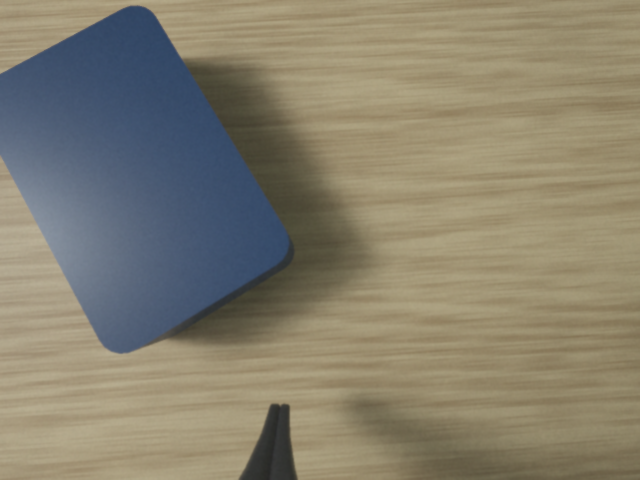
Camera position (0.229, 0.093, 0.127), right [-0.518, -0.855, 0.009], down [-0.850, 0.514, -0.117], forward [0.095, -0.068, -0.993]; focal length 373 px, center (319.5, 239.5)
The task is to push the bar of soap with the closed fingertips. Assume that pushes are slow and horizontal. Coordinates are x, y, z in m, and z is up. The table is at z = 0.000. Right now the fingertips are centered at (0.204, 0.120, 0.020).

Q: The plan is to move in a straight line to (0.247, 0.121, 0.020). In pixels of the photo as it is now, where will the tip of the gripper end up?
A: (201, 280)

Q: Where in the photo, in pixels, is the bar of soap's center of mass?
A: (149, 182)

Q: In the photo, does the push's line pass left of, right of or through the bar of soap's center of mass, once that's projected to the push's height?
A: Through it

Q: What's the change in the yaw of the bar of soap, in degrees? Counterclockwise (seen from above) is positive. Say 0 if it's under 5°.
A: 0
